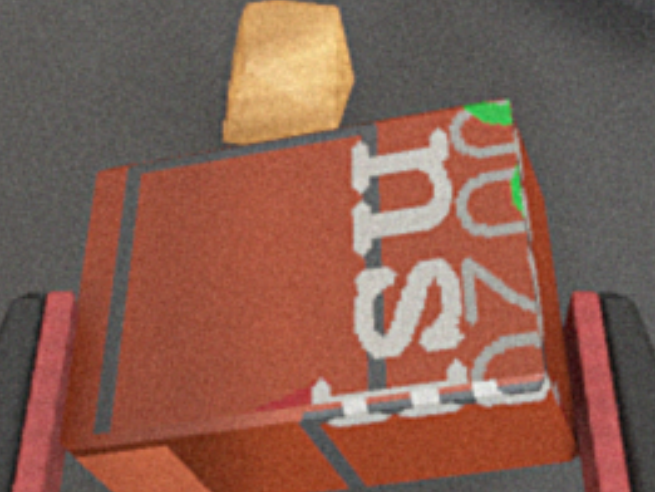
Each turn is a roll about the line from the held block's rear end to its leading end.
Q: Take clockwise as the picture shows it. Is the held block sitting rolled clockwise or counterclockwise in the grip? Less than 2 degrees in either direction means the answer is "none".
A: Counterclockwise
